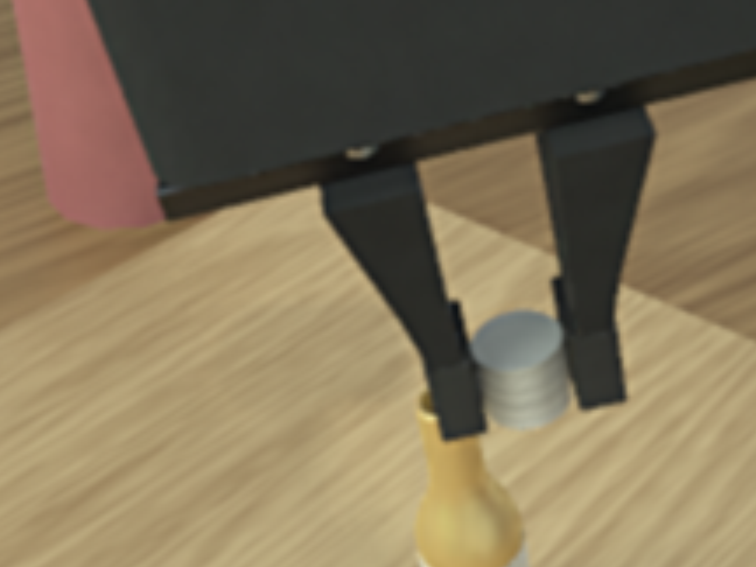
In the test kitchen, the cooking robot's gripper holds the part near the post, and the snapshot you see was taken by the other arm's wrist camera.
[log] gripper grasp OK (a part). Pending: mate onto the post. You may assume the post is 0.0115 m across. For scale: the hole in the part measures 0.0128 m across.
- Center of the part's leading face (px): (528, 399)
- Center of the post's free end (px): (443, 399)
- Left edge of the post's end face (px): (414, 404)
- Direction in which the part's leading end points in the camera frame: [0.23, 0.70, 0.68]
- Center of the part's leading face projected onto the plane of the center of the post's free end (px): (531, 427)
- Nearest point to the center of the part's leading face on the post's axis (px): (438, 372)
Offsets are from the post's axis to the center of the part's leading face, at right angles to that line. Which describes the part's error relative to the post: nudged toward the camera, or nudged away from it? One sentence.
It's nudged toward the camera.
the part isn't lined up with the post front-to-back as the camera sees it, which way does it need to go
back, away from the camera
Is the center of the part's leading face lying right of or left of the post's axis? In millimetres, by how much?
15.7 mm right
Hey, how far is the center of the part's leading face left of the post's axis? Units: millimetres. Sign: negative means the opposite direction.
-15.7
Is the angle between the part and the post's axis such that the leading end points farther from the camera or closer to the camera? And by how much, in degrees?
0 degrees
